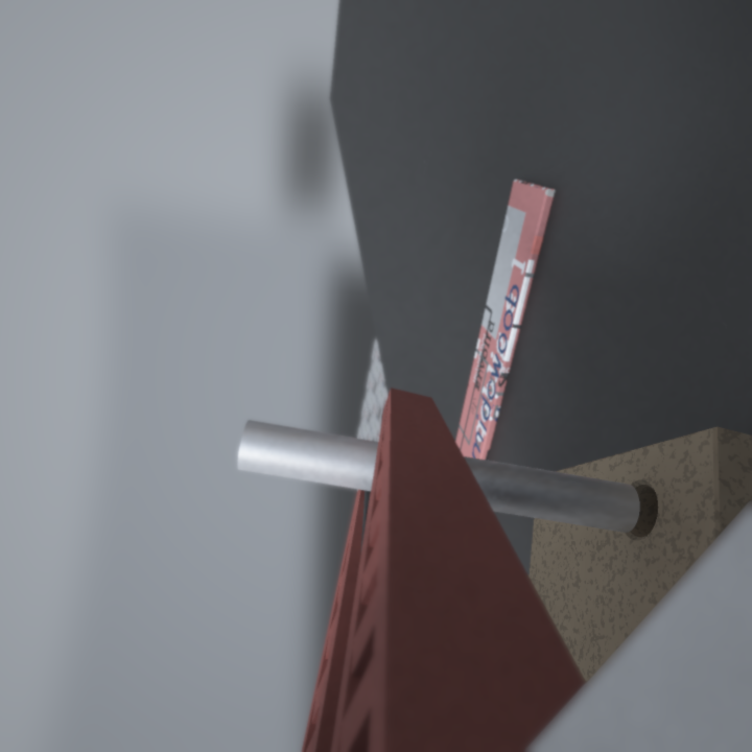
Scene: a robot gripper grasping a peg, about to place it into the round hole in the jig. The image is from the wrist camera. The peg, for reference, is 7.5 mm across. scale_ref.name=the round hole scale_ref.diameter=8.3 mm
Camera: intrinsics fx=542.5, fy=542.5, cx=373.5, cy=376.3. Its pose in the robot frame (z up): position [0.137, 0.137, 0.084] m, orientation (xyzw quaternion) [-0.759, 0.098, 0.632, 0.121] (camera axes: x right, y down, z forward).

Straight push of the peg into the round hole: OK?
No. Tilt the peg's tail end 3° up in the image and 3° closer to the camera, pivoting on its tip. Then guide it straight in.
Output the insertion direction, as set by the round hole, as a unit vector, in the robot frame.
[0.00, -0.18, -0.98]
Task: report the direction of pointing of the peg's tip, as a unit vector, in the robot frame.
[0.06, -0.14, -0.99]
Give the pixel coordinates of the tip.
(625, 508)
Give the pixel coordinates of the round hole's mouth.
(638, 509)
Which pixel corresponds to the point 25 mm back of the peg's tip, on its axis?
(471, 482)
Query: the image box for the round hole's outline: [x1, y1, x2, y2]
[622, 483, 655, 536]
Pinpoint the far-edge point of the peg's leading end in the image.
(613, 505)
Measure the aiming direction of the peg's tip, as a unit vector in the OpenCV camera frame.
[0.98, 0.18, 0.07]
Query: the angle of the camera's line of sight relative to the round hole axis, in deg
56
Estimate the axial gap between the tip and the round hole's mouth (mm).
2.1
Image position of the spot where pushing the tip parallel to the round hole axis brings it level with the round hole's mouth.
(637, 510)
